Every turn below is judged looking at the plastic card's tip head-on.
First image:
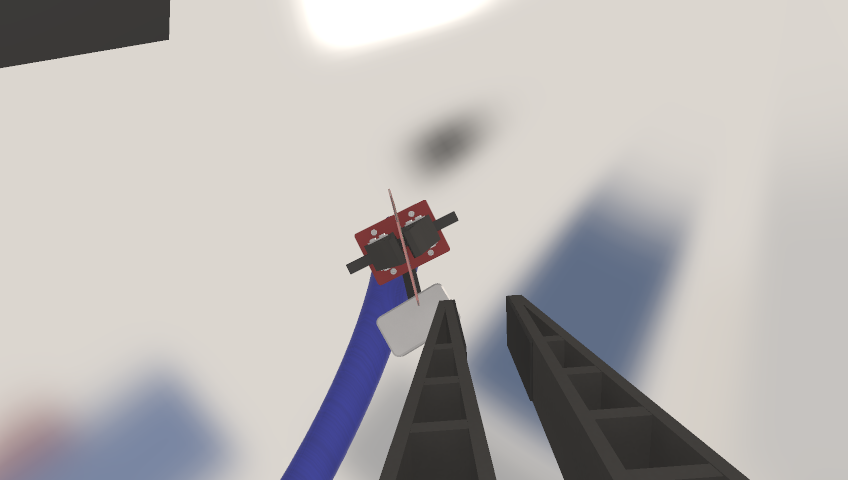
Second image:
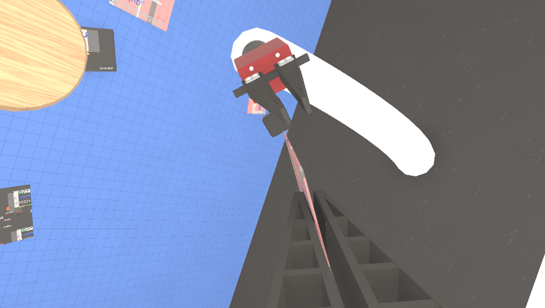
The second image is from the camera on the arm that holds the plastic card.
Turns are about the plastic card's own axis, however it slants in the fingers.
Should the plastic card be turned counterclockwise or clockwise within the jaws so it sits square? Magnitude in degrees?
Counterclockwise, 12.2°
